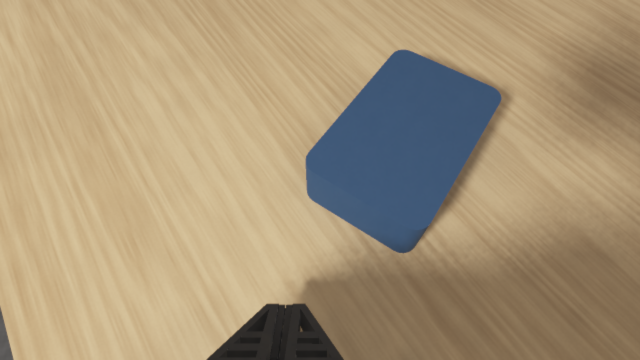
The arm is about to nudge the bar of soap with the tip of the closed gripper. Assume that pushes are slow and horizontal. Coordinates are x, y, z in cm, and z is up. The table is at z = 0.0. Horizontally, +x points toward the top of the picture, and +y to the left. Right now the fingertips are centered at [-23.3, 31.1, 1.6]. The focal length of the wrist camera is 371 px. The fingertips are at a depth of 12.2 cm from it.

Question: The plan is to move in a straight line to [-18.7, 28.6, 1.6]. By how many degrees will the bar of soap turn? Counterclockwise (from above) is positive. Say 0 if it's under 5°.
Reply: 0

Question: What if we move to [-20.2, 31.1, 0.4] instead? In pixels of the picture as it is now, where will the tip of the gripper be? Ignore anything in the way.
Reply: [291, 235]
